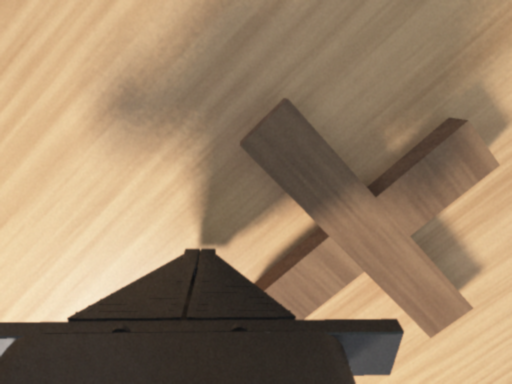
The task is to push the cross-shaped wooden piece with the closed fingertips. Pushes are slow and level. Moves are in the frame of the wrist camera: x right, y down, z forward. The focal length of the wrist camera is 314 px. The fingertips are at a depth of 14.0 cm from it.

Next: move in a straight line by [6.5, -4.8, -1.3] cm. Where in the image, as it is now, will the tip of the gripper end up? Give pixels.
[357, 147]

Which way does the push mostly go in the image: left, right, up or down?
right

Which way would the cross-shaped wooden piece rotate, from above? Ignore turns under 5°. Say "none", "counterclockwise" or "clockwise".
clockwise

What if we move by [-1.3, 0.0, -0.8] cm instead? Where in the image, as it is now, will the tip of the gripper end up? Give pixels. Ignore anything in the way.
[166, 264]

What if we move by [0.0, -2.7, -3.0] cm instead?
[186, 202]
